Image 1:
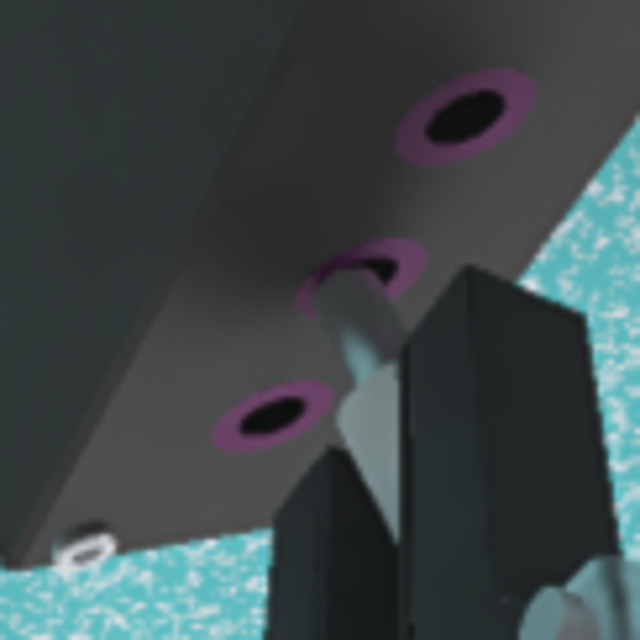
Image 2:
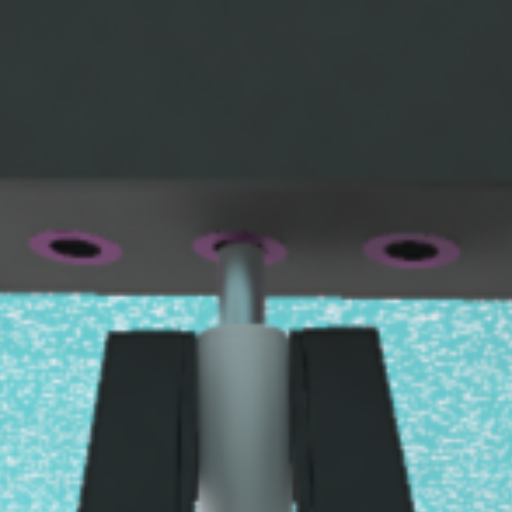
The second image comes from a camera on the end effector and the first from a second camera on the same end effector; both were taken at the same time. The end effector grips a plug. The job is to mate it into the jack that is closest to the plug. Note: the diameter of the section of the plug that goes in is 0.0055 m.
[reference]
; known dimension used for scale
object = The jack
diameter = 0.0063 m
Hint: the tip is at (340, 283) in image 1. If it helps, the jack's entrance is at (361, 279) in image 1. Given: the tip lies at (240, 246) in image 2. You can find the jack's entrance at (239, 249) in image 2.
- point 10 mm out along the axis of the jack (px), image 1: (409, 387)
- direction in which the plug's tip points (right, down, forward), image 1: [-0.42, -0.77, 0.48]
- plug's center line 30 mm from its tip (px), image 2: (245, 505)
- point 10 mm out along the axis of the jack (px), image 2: (233, 331)
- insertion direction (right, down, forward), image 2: [0.08, -0.95, 0.31]
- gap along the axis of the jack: 0.5 mm
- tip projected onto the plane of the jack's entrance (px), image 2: (241, 241)
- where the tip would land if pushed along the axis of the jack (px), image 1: (338, 278)
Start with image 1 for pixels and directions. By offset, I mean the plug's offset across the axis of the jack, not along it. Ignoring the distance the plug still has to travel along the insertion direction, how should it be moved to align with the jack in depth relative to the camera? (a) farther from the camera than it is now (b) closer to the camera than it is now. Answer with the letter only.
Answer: a
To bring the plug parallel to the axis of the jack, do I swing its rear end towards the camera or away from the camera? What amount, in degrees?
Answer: away, 4.0°
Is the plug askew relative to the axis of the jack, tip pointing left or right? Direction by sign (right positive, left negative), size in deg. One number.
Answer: -3.6
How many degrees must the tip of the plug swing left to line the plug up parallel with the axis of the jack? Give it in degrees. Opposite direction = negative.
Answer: -3.6
